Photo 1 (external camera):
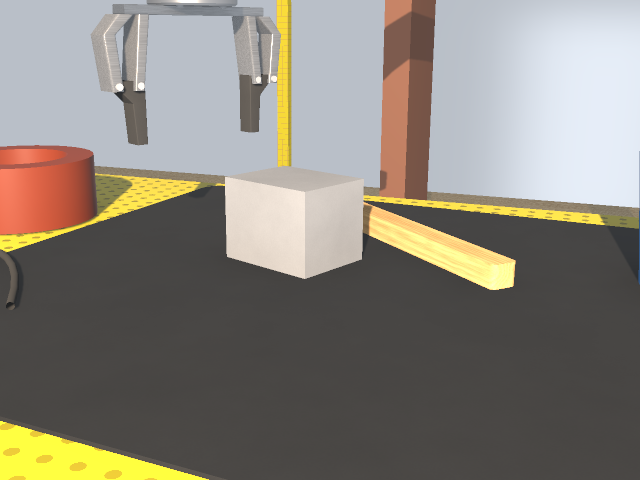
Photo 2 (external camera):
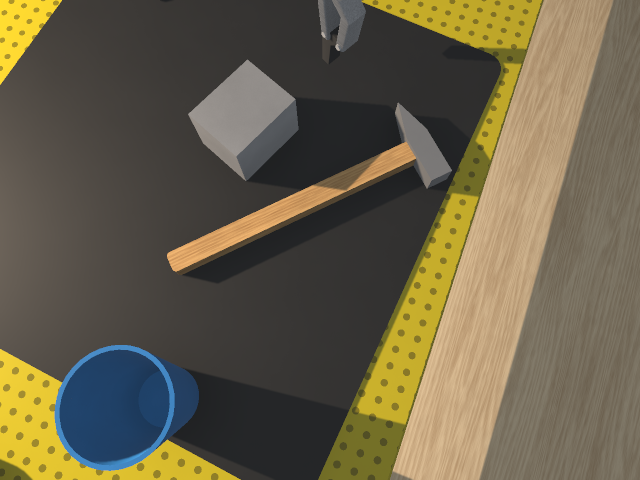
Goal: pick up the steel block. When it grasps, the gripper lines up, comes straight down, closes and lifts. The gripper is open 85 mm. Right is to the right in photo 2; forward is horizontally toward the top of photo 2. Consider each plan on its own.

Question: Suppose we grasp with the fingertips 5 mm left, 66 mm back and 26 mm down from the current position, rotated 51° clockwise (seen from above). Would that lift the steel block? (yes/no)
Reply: no

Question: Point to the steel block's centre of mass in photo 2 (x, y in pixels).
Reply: [246, 122]

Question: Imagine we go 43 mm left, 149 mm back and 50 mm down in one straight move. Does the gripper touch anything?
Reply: Yes.

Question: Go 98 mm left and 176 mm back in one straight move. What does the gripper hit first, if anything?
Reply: Nothing

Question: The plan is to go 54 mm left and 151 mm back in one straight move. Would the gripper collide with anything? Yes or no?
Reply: No

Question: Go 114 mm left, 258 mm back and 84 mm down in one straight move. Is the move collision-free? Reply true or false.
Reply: false

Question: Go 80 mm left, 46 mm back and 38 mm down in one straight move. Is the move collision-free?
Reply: No.
